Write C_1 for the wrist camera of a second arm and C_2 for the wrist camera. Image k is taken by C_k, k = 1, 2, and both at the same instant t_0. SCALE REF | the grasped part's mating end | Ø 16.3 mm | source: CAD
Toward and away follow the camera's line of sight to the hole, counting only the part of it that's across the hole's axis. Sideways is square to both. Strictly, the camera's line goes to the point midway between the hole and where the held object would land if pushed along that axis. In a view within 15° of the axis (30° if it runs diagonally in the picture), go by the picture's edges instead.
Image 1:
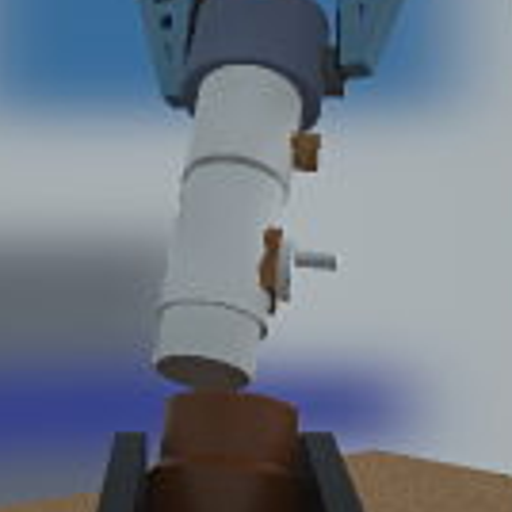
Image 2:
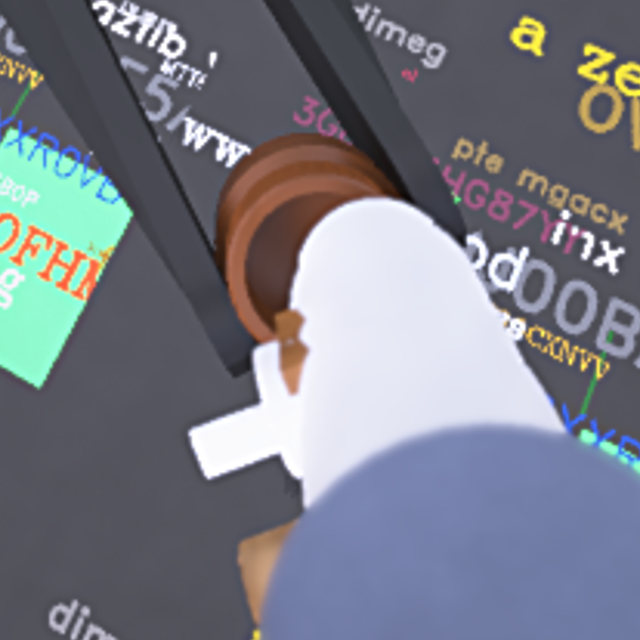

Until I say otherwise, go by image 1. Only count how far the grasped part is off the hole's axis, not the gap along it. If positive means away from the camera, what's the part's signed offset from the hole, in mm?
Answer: +1.2 mm

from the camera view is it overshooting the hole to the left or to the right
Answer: to the left

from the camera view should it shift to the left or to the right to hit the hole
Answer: to the right

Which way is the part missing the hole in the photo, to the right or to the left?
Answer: It's missing it to the left.

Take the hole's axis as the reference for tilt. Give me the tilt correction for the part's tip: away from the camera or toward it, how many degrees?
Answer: Away from the camera, 5°

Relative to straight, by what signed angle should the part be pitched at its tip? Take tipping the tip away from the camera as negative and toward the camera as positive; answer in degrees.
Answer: -5°

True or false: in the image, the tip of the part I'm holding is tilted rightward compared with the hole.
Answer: False

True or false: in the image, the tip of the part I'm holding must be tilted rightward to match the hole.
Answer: True

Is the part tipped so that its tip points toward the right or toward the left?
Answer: Its tip points toward the left.
